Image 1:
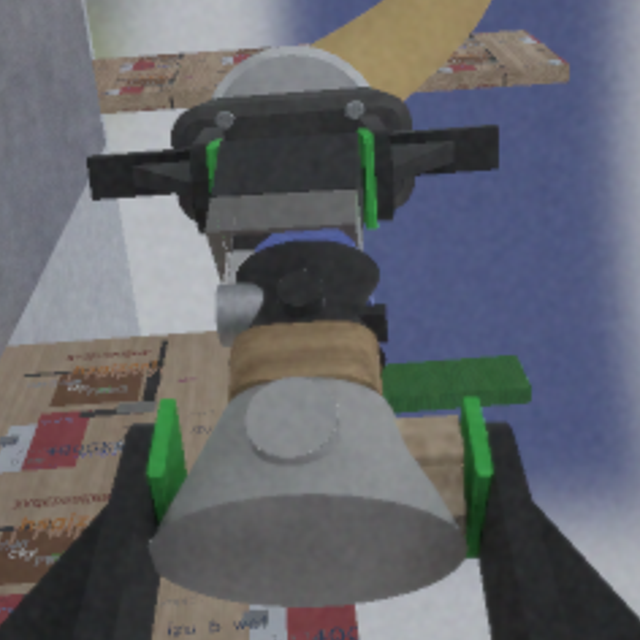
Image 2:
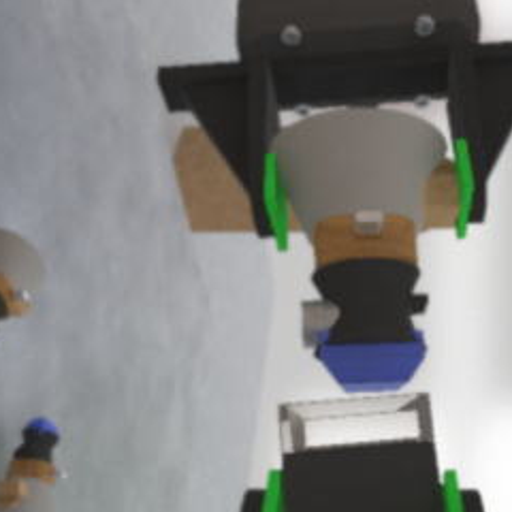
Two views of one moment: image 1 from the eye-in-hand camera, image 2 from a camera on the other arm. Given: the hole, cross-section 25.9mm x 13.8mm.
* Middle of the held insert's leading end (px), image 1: (307, 245)
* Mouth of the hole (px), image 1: (286, 256)
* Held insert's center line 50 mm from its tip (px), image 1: (306, 498)
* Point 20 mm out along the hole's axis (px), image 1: (279, 340)
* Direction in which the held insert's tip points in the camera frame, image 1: [0.00, -0.75, 0.66]
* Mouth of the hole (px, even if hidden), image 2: (351, 407)
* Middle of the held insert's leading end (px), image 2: (372, 387)
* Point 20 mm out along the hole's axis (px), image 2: (342, 313)
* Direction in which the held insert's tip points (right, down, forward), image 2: [0.06, 0.94, -0.33]
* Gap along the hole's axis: 6.1 mm
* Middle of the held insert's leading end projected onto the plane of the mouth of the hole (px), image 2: (375, 415)
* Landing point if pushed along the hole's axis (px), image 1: (309, 220)
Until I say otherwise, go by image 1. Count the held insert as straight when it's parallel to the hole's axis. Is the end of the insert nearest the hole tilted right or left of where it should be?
left
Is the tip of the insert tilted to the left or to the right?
The tip is tilted to the left.
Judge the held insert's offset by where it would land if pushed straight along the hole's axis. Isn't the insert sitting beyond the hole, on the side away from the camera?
No
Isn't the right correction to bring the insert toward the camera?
No
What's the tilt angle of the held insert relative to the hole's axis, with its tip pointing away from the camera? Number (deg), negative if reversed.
+2
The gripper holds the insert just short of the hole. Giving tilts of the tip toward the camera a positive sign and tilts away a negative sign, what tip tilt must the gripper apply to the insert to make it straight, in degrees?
+2°
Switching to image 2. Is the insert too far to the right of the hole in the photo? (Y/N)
Y
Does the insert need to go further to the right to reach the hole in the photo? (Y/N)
N
